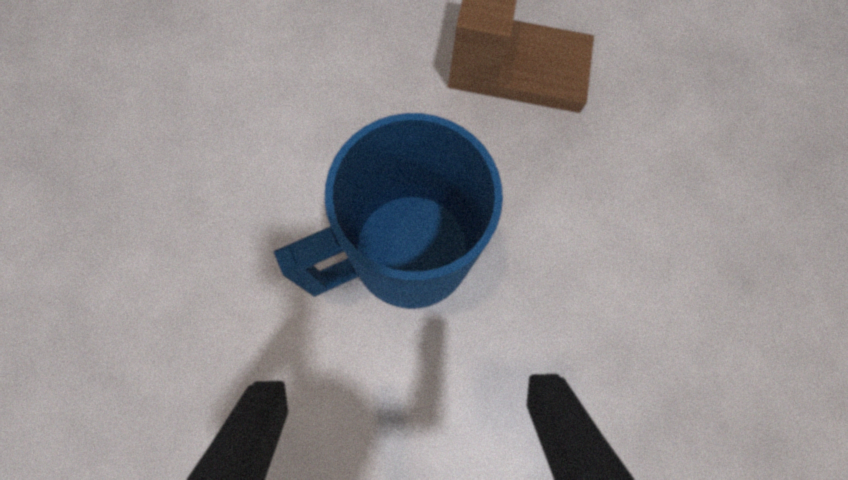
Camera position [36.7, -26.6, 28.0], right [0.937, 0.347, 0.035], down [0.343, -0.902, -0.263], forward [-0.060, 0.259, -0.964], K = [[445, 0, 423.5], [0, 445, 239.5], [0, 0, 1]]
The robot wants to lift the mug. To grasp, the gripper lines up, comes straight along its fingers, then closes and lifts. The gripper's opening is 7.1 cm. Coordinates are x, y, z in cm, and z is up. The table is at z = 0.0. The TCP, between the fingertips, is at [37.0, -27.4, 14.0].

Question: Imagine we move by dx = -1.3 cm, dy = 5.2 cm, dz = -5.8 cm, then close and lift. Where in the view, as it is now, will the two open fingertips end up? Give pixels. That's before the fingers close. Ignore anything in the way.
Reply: [344, 261] and [500, 259]

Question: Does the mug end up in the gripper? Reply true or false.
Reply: false

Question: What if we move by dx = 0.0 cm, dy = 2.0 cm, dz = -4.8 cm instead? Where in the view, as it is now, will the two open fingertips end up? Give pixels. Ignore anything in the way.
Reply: [339, 338] and [511, 334]

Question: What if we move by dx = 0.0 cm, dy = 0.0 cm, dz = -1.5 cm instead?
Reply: [299, 393] and [515, 387]
